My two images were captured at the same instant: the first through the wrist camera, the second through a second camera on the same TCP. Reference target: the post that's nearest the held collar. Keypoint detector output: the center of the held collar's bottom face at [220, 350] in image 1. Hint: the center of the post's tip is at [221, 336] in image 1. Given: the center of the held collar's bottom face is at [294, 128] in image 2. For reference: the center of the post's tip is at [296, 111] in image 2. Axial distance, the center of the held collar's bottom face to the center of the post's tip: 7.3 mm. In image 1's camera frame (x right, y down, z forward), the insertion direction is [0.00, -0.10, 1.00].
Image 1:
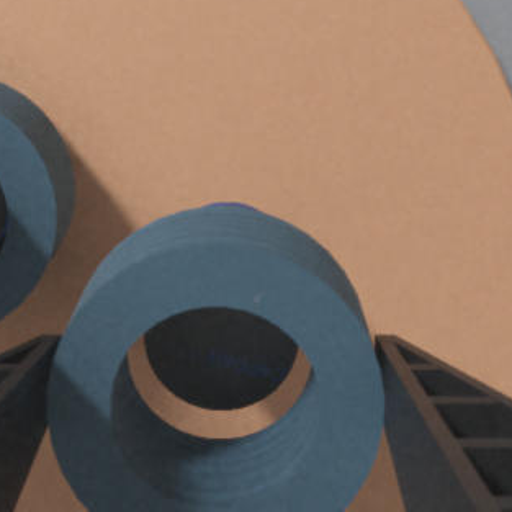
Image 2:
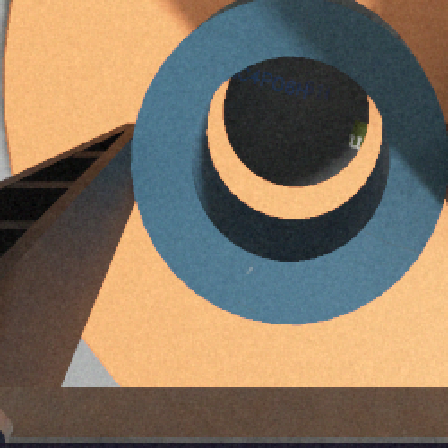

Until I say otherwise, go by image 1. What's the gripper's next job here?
It's lined up and straight, so push it straight on.
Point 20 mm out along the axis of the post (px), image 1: [216, 398]
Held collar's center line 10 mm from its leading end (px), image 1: [217, 381]
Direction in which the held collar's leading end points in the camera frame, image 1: [0.00, -0.10, 1.00]
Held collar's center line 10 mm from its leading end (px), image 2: [292, 144]
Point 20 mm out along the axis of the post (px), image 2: [291, 141]
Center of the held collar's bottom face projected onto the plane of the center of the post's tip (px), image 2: [296, 117]
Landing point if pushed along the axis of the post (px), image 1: [221, 330]

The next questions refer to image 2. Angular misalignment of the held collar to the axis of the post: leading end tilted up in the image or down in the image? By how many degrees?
0 deg

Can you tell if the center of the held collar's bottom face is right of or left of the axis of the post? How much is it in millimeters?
0.0 mm

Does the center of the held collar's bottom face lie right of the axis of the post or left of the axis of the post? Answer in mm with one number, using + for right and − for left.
0.0

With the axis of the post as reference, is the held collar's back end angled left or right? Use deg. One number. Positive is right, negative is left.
0
